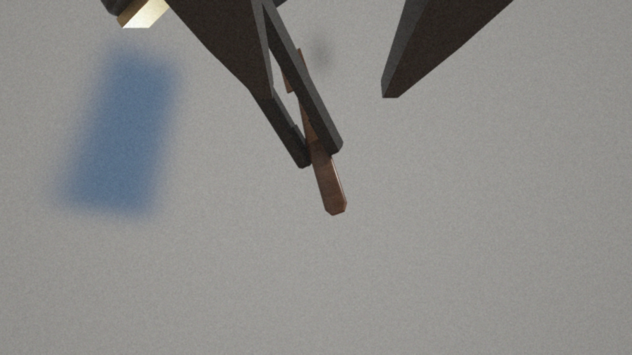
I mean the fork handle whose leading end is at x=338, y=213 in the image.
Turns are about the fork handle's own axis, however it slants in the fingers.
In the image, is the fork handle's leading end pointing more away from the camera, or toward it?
Toward
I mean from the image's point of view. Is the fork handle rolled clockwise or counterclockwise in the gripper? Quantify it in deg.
Clockwise, 17°
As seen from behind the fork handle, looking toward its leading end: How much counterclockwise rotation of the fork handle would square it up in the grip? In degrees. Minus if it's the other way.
-17
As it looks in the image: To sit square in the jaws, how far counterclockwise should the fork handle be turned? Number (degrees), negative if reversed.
17
